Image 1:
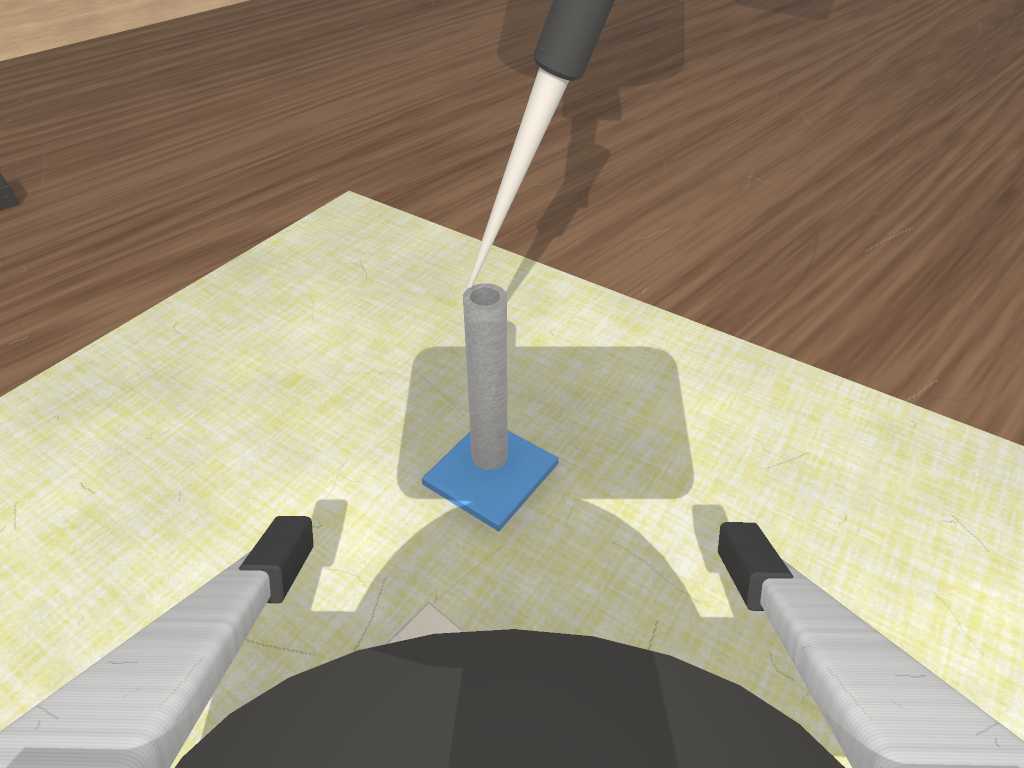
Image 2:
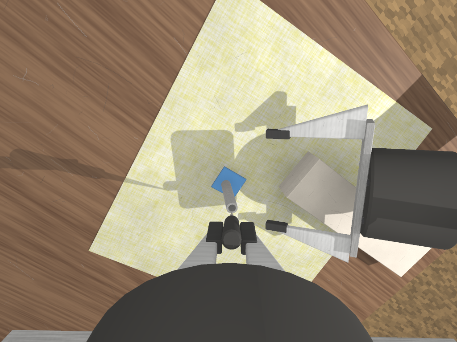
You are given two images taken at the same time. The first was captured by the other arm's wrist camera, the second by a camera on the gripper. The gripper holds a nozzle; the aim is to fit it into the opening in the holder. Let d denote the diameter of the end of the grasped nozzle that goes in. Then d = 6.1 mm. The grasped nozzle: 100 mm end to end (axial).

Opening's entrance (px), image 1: (485, 296)
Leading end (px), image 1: (469, 285)
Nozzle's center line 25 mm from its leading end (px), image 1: (509, 186)
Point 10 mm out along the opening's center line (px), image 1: (483, 259)
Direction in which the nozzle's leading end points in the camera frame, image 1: [-0.36, 0.73, 0.58]
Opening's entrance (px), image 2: (232, 208)
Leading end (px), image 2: (231, 212)
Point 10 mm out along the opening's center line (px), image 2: (233, 213)
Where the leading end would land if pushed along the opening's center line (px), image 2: (231, 211)
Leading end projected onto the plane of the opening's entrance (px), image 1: (470, 294)
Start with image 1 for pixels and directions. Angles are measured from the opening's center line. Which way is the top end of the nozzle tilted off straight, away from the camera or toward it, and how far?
Away from the camera, 4 degrees
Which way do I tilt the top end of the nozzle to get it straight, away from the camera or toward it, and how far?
Toward the camera, 4 degrees
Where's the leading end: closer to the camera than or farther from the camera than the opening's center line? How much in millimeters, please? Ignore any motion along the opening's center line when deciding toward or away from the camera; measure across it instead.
1 mm farther
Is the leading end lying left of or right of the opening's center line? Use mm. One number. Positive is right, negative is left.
-3
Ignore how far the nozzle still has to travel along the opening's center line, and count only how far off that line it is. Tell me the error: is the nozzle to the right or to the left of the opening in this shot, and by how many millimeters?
To the left, 3 millimeters
